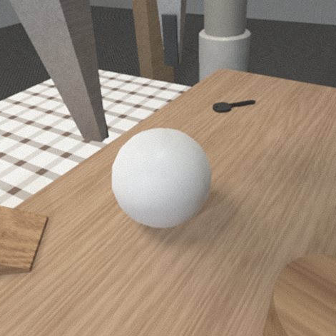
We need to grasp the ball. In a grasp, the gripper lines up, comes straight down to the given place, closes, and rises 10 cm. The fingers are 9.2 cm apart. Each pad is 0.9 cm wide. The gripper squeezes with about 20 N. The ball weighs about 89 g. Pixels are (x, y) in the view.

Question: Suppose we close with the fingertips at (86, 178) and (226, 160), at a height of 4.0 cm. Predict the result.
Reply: It's held firmly, and lifts cleanly.
